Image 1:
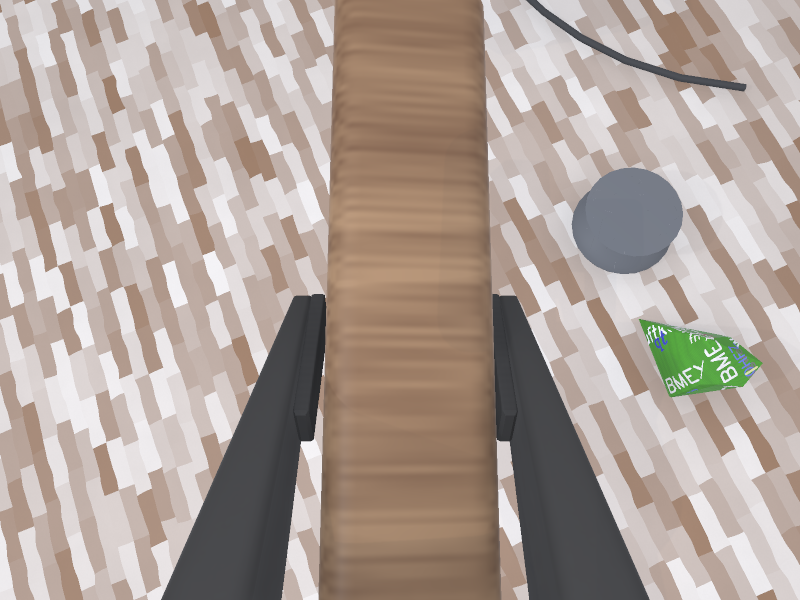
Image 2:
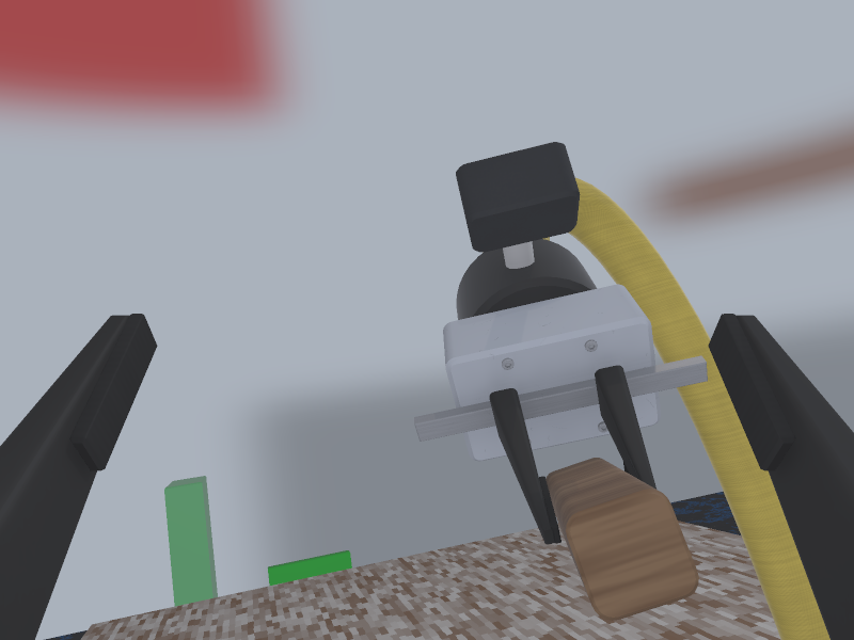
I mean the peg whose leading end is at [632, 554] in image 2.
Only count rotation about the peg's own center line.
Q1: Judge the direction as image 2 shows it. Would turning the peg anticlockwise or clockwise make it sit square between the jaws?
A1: clockwise
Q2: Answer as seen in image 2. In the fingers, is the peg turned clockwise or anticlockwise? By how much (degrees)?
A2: anticlockwise, 7°
